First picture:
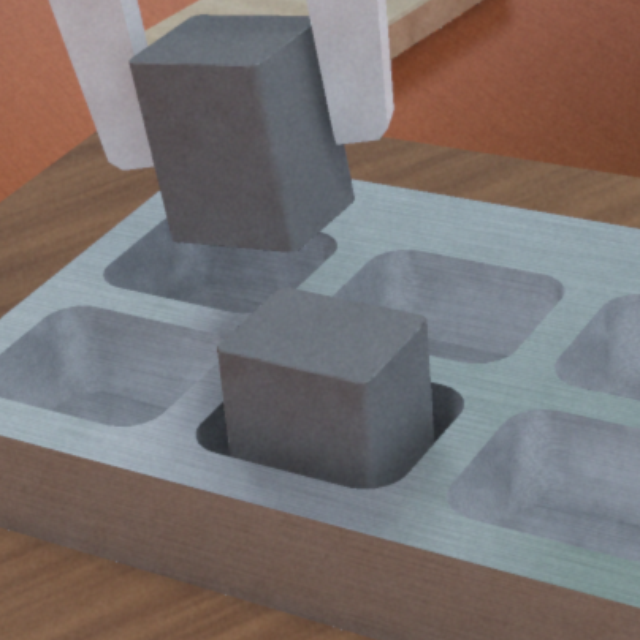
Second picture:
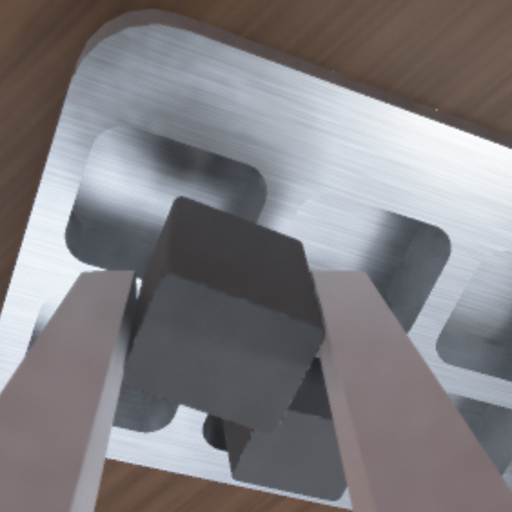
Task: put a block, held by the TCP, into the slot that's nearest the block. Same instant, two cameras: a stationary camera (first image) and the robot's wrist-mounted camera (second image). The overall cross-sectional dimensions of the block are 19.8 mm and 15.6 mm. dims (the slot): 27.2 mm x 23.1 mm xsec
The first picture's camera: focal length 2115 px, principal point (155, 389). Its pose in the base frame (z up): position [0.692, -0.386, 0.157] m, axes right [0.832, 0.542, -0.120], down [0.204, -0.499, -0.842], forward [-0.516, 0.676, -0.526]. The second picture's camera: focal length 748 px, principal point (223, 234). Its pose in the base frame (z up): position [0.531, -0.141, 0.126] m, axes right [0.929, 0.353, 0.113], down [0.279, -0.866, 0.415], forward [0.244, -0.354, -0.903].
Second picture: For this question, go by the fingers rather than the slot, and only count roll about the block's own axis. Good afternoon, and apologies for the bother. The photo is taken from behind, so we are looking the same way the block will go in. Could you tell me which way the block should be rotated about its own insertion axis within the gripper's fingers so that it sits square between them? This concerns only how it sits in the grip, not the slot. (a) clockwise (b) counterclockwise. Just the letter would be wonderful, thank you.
b

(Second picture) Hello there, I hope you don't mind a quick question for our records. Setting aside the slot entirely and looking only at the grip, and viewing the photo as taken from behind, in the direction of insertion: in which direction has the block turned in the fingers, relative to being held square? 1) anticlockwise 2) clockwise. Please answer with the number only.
2

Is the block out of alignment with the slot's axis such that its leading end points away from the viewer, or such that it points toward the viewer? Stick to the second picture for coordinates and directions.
Away

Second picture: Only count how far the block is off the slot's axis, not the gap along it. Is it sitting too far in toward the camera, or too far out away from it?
Too far out away from it

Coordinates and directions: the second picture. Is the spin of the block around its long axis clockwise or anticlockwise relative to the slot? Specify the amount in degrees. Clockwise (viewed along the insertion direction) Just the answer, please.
Clockwise, 1°

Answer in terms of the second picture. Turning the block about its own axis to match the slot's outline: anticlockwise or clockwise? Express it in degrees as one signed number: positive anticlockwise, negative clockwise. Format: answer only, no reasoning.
1
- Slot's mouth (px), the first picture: (220, 259)
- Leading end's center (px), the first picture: (263, 220)
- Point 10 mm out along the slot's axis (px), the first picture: (212, 193)
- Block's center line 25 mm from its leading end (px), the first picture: (223, 39)
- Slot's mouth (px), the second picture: (166, 215)
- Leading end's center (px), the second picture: (221, 264)
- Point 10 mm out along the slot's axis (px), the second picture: (169, 243)
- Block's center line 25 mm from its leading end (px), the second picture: (221, 357)
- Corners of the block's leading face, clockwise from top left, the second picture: (176, 193), (306, 242), (263, 330), (138, 286)
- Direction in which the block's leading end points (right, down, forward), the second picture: [0.00, -0.38, 0.92]
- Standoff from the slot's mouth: 8.3 mm
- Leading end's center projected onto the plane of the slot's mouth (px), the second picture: (215, 240)
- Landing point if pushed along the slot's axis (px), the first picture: (269, 276)

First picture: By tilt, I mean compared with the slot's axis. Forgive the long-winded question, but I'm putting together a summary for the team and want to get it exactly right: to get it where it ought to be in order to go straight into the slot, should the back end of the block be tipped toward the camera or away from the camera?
Toward

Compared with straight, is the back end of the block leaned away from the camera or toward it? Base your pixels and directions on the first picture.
Away from the camera
